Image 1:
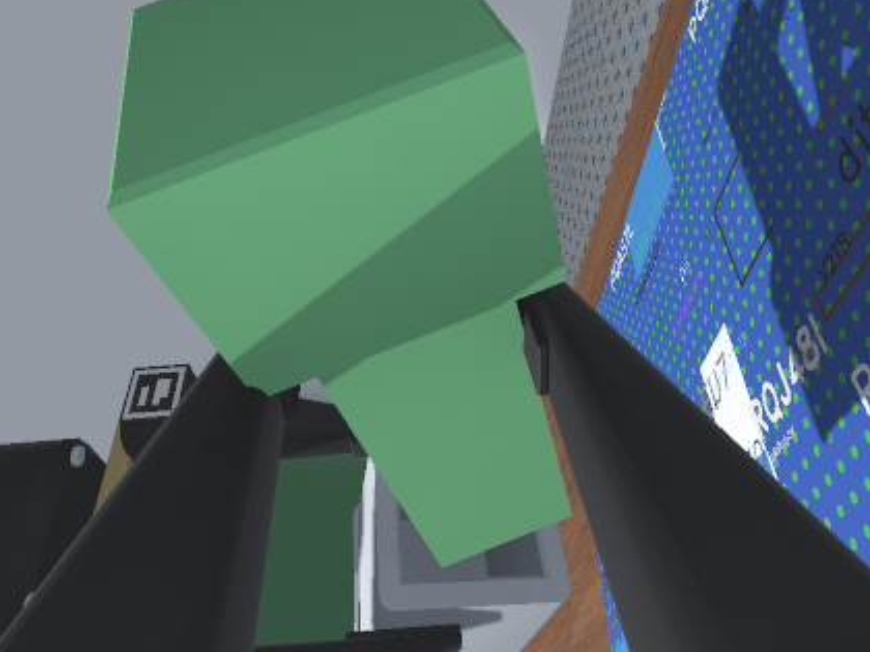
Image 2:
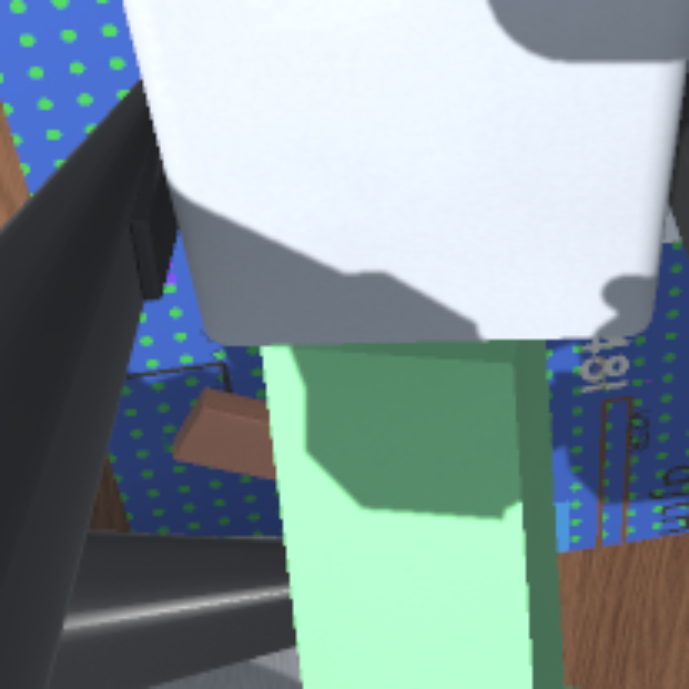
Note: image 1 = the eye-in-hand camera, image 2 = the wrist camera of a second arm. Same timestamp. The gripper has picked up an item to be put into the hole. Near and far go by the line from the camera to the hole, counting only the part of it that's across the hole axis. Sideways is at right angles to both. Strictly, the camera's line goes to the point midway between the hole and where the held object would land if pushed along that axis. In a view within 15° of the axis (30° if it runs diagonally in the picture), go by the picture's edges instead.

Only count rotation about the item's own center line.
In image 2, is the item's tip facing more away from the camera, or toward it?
toward
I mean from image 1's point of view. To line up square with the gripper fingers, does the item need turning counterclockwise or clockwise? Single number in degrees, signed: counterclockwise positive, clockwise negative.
-11
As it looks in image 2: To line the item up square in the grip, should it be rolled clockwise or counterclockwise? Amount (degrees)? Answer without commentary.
counterclockwise, 11 degrees
